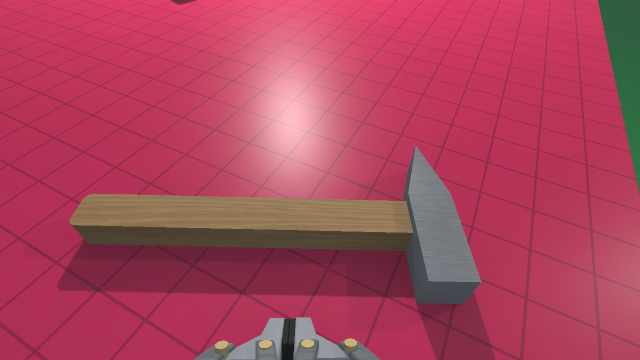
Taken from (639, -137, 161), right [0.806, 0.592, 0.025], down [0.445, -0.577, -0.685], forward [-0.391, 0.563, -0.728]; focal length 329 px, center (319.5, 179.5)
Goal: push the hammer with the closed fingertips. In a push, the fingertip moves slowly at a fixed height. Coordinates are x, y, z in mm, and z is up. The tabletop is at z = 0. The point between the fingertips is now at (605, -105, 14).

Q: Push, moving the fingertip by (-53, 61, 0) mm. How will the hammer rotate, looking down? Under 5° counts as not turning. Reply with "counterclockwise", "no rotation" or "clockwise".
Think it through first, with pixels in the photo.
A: The push goes from (290, 341) to (287, 194).
In the photo, it goes mostly up.
The center of mass is at (408, 227).
The push's line passes left of the center of mass.
Pushing up, left of the center of mass, turns it clockwise.
Answer: clockwise

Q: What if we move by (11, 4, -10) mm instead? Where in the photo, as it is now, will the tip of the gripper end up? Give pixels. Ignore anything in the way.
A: (316, 357)

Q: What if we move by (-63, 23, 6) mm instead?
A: (223, 222)

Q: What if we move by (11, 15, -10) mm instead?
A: (331, 335)

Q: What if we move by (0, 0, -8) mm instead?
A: (291, 346)

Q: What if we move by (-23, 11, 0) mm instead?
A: (267, 288)
